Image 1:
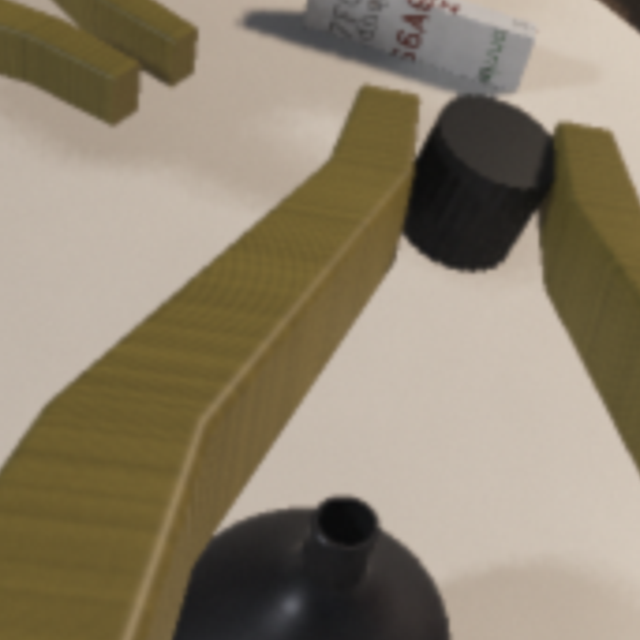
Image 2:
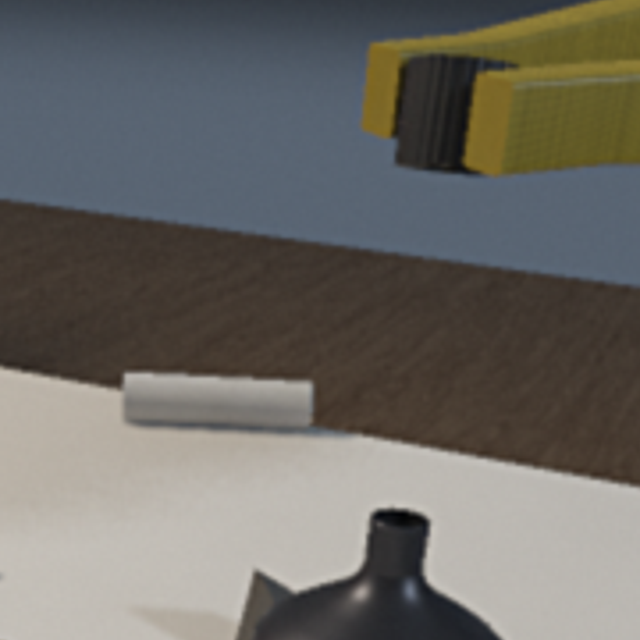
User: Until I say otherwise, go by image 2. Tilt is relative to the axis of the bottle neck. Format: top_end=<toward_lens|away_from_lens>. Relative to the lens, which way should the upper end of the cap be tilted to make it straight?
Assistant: top_end=toward_lens

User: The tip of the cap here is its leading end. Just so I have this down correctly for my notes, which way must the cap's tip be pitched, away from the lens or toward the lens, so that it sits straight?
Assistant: Away
